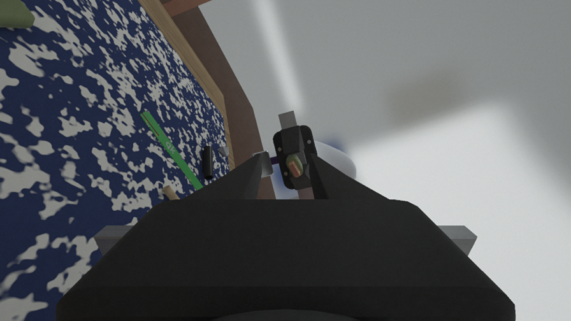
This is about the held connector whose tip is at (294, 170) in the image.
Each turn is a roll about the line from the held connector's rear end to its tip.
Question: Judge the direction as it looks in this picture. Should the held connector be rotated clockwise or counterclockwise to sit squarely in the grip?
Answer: clockwise

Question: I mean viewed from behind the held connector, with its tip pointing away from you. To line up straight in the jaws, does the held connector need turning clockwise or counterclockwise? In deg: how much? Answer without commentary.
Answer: counterclockwise, 16.0°

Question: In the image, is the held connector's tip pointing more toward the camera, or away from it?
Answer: toward

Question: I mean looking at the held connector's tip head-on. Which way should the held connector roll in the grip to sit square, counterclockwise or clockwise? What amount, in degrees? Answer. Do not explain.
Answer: clockwise, 16.0°

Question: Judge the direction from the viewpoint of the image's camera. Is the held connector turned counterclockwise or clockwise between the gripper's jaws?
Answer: counterclockwise
